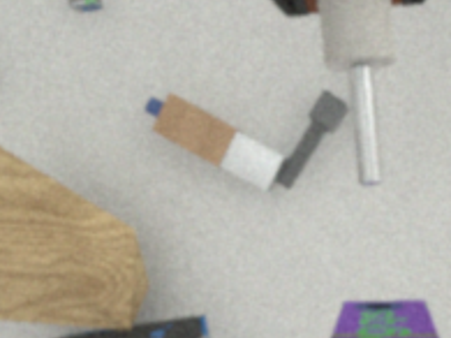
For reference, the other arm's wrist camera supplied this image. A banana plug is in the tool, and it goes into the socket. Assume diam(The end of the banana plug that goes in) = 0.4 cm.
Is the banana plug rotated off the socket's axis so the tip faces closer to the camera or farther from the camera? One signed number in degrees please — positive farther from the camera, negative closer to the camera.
0
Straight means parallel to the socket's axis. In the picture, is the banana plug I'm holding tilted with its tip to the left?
No
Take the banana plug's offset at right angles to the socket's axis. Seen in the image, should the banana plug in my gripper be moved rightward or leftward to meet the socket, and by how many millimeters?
Rightward, 1.0 mm
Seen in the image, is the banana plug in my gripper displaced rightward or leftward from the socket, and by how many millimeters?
Leftward, 1.0 mm
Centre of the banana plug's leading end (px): [371, 185]
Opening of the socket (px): [379, 306]
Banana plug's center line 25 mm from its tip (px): [355, 15]
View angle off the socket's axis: 79°
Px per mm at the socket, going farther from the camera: 1.2
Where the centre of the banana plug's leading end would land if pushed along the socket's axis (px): [373, 307]
